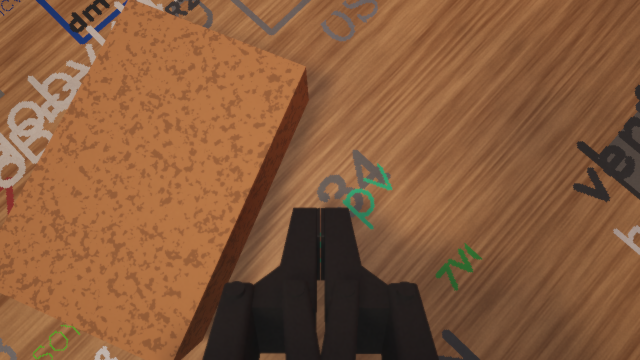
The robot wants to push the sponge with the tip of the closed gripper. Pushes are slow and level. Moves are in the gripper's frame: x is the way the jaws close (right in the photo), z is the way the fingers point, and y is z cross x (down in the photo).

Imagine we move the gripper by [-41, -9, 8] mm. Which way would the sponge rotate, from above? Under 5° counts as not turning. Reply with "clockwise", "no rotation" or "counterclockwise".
no rotation

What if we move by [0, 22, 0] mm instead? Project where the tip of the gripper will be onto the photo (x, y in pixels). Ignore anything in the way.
[320, 272]
